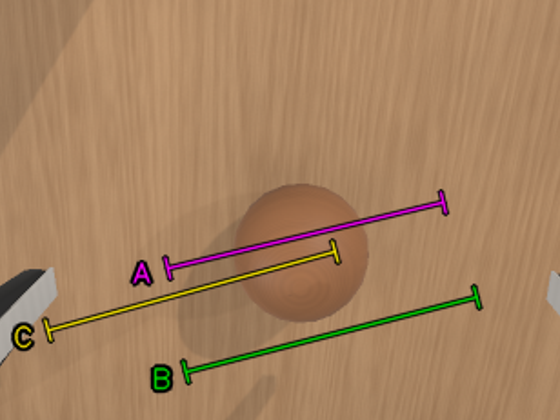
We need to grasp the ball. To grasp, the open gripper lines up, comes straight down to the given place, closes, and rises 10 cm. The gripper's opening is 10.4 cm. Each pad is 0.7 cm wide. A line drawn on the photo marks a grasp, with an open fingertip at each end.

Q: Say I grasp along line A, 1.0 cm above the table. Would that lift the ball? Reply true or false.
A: true
